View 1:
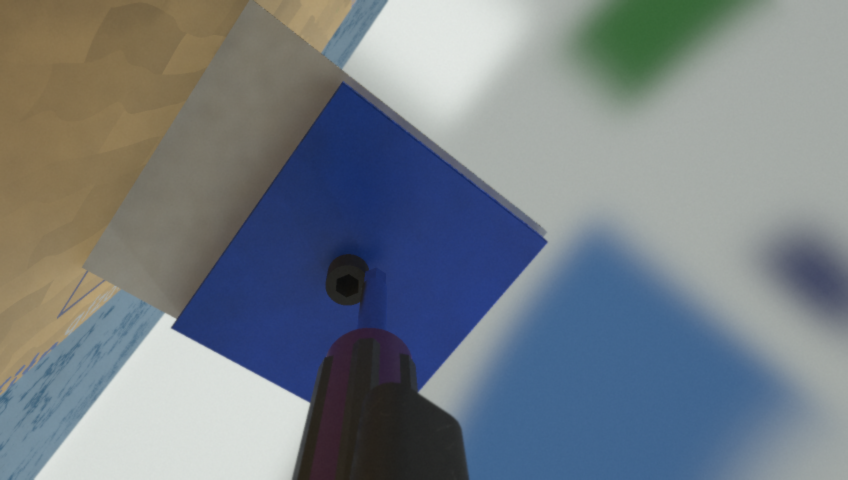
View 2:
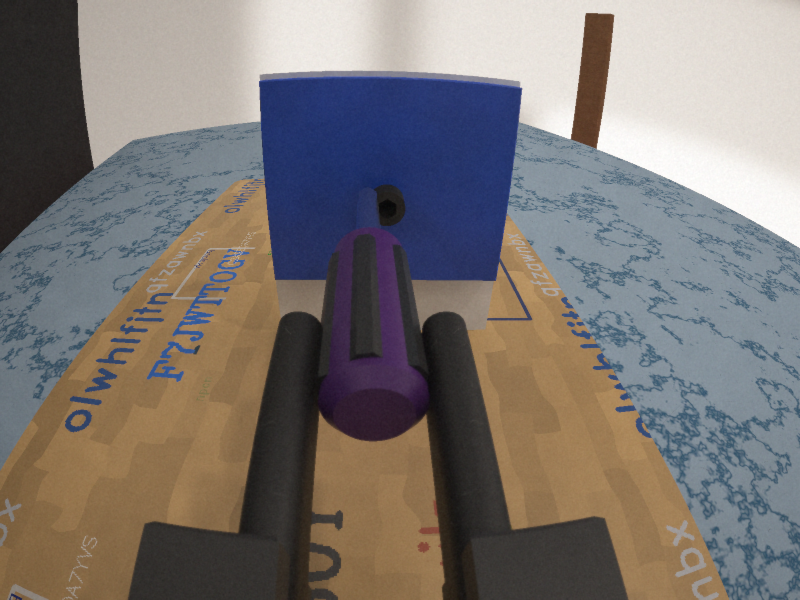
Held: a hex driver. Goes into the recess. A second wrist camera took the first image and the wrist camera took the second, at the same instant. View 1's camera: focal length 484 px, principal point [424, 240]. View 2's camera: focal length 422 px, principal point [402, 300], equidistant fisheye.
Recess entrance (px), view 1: [347, 285]
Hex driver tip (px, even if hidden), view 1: [375, 277]
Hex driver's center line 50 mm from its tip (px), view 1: [370, 352]
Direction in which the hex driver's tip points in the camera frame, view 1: [-0.07, -0.32, 0.94]
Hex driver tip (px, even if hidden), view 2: [367, 195]
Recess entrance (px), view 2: [387, 209]
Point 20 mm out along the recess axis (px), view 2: [388, 226]
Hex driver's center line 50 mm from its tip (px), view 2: [368, 249]
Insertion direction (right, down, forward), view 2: [-0.06, -0.53, 0.84]
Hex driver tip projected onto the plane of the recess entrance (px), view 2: [367, 195]
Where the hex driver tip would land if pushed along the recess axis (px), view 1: [375, 277]
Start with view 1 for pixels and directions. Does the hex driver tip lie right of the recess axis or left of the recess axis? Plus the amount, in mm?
Right, 9.9 mm
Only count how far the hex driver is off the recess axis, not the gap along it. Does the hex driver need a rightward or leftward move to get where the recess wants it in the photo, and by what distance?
Leftward, 9.9 mm
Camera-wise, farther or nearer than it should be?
Nearer
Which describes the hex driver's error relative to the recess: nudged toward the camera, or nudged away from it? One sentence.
It's nudged toward the camera.
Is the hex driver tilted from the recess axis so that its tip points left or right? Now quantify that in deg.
Right, 2.6°
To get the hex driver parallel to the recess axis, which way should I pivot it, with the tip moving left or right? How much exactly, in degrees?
Left, 2.6°
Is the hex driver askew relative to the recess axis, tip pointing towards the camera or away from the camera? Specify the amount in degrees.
Away, 0.2°
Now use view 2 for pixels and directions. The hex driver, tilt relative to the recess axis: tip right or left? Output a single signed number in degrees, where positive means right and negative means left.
-1.2
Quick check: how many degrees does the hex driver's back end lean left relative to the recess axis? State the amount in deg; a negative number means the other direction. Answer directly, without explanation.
-1.2
